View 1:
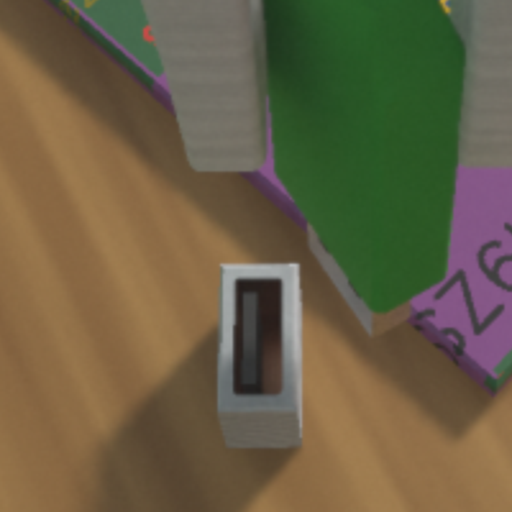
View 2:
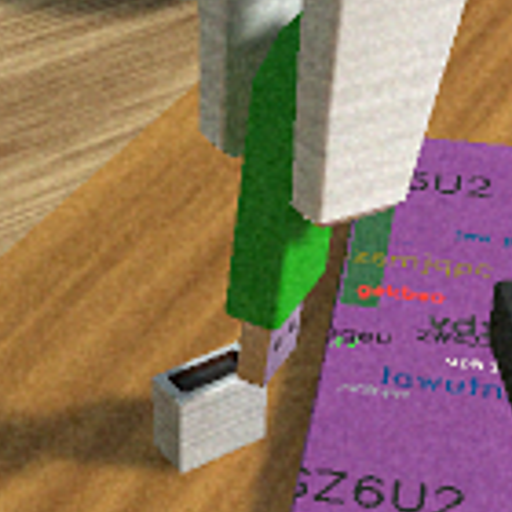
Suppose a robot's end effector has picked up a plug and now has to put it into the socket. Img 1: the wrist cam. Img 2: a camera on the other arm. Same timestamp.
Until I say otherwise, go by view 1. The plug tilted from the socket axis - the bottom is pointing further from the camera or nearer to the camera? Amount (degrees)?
6° nearer
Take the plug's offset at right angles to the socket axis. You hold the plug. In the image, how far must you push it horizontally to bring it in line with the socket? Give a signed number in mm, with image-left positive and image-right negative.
+10.4 mm
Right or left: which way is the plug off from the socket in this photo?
It's off to the right.
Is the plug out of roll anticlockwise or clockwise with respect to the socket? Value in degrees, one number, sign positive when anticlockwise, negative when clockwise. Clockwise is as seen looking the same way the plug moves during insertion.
31
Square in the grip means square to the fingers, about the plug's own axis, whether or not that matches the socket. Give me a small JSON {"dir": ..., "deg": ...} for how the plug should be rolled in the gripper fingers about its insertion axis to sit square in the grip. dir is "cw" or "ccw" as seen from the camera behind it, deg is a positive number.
{"dir": "cw", "deg": 31}
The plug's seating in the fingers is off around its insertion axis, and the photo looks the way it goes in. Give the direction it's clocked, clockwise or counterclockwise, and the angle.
counterclockwise, 31°
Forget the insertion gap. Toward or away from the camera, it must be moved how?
Toward the camera
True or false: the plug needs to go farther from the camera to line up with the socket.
False
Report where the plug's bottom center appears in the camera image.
(358, 281)
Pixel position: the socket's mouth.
(257, 335)
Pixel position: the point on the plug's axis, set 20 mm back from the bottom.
(359, 178)
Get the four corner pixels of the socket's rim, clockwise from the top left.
(234, 277), (282, 277), (282, 394), (232, 395)
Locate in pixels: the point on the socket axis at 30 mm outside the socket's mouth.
(237, 220)
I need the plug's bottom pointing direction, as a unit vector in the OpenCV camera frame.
[0.00, 0.53, 0.85]
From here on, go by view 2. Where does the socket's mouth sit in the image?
(209, 371)
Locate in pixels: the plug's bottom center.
(265, 362)
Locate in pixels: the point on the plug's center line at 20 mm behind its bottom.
(282, 245)
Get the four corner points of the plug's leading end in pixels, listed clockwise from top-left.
(267, 336), (296, 346), (263, 389), (234, 378)
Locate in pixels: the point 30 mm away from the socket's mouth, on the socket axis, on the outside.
(210, 204)
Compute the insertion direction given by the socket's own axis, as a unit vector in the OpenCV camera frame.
[0.02, 0.80, 0.60]
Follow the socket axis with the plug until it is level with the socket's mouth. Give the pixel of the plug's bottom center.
(264, 401)
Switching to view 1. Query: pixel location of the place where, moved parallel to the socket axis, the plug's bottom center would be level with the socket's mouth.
(359, 307)
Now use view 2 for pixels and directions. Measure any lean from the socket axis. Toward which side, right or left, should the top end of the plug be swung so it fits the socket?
left
